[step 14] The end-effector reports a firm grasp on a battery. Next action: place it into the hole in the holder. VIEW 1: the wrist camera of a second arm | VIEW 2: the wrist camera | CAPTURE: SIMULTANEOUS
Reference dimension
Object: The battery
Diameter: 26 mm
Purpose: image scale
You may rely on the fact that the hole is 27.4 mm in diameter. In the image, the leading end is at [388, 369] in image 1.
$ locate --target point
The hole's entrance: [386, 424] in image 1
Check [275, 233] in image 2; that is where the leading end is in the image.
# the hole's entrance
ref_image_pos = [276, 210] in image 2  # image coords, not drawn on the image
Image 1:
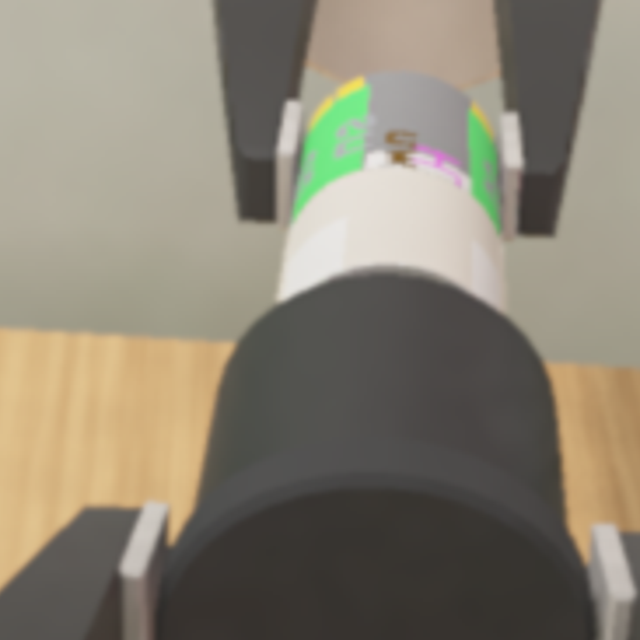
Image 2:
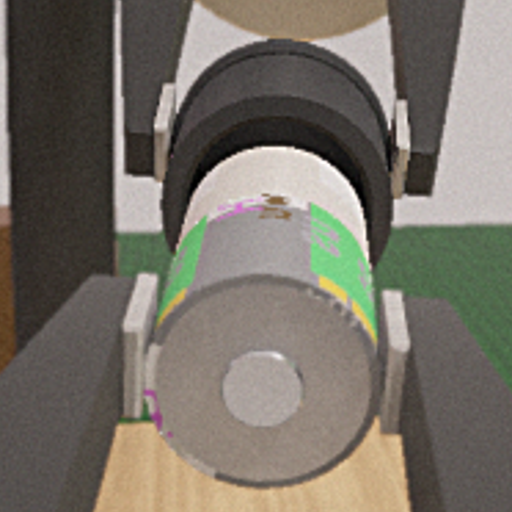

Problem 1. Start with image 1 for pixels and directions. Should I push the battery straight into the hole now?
Yes. It's lined up and straight, so slide it straight in.
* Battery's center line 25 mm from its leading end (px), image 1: [394, 256]
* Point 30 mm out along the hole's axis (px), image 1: [393, 280]
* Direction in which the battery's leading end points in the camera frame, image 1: [-0.01, 0.62, -0.78]
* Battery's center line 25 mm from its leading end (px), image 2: [269, 298]
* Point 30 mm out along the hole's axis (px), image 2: [271, 283]
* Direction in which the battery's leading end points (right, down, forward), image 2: [0.02, -0.36, 0.93]
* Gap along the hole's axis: 10.5 mm
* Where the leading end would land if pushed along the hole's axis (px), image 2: [276, 210]
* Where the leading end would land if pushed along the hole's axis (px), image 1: [386, 424]
